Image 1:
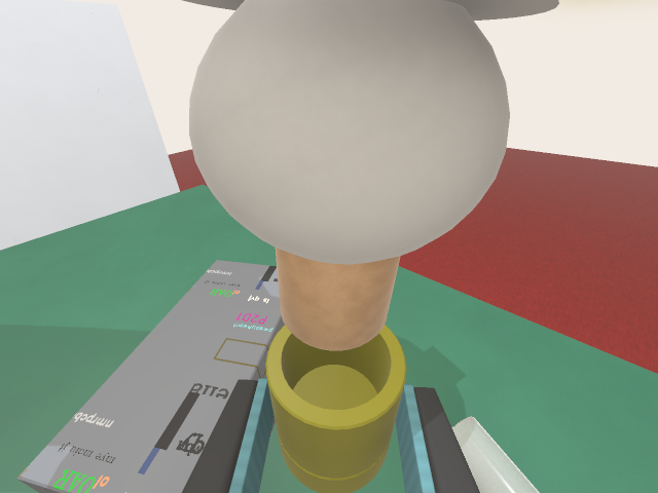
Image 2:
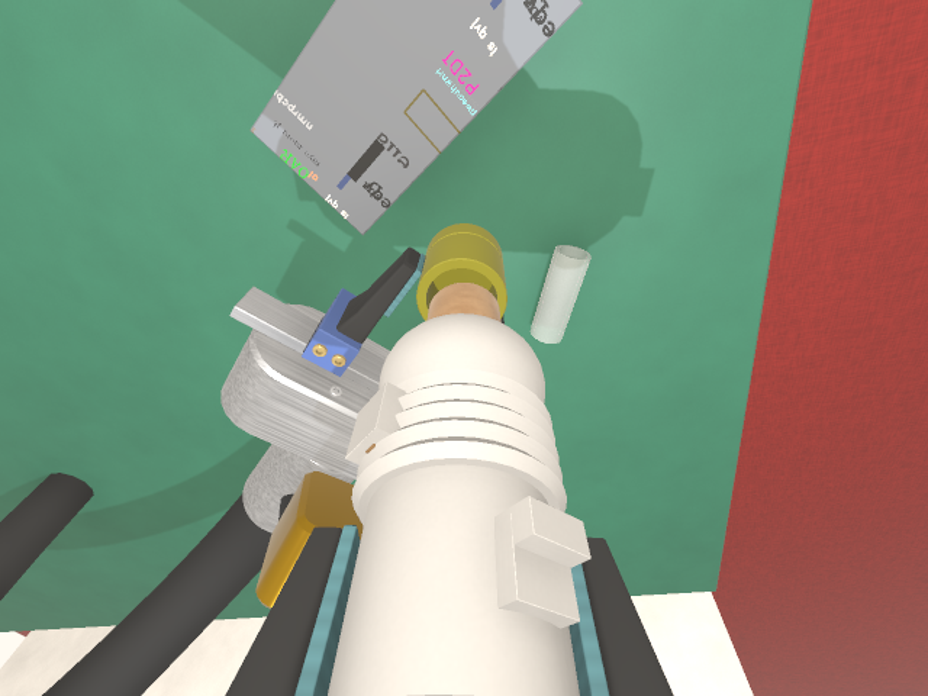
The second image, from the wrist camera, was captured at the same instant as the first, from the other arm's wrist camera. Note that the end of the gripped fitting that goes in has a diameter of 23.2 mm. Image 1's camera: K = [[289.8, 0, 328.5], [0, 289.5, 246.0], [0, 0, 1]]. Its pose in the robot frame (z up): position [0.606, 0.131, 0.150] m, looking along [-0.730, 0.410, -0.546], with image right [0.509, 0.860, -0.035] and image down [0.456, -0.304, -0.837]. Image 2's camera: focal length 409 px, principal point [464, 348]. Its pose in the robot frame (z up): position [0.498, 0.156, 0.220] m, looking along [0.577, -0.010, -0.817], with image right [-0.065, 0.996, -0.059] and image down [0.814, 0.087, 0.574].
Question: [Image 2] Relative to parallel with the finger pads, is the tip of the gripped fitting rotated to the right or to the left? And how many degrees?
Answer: 1 degree left

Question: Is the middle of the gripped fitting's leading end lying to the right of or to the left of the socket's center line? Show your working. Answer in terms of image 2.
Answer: Tip at [464, 312], socket at [461, 301]
Gap along the axis ≈ 12.2 mm
Pushed straight in, it lands at [465, 294]
Its miss has a component of 3.0 px to the right
Scale that way ≈ 2.83 px/mm
Offset = 3.0 / 2.83 = 1.1 mm
So: Right

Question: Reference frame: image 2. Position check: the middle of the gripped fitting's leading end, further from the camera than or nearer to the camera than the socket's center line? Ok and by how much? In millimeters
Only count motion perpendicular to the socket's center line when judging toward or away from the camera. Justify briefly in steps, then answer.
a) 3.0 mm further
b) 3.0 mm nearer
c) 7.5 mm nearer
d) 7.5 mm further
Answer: Image 2: tip at [464, 312], socket at [461, 301]
Image 1: tip at [333, 307], socket at [336, 354]
Let g be the gap along the axis, d the offset away from image 2's camera, and s the offset to the right in image 2
s ≈ 1.1 mm
In image 2 it looks 3.5 mm out along the axis: 0.5 g + 0.87 d - 0.01 s = 3.5
In image 1 it looks 9.7 mm out along the axis: 0.59 g - 0.67 d + 0.45 s = 9.7
Solving: g = 12.2 mm, d = -3.0 mm
So: b

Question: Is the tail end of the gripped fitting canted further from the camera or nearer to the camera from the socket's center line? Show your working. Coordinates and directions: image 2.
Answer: Tip at [464, 312]
50 mm back along its center line: [461, 432]
If it were straight, that would be at [458, 425]
The difference has a component of 6.5 px further from the camera
At about 2.98 px/mm, that's 6.5 / 2.98 = 2.2 mm
Its tail end leans asin(2.2 / 50) = 3° that way, so its tip points nearer to the camera
So: Further

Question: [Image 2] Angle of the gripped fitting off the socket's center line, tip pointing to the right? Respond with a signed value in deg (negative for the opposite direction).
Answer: -1

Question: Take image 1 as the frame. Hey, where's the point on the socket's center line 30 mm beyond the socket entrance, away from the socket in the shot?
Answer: [338, 247]

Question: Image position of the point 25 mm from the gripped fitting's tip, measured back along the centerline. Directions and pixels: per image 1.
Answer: [340, 205]

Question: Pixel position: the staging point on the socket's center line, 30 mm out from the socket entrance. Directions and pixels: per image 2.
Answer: [458, 351]

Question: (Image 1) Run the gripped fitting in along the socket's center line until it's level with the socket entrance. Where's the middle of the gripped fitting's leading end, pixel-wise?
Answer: [333, 343]
